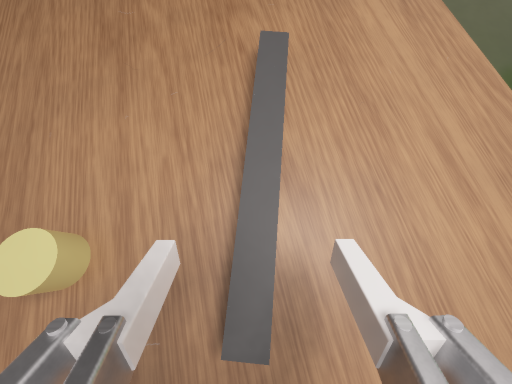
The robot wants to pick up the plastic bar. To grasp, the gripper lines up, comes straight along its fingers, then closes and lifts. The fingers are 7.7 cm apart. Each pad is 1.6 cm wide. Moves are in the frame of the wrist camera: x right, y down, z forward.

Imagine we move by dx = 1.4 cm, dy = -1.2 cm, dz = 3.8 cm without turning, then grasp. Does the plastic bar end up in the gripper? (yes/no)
yes
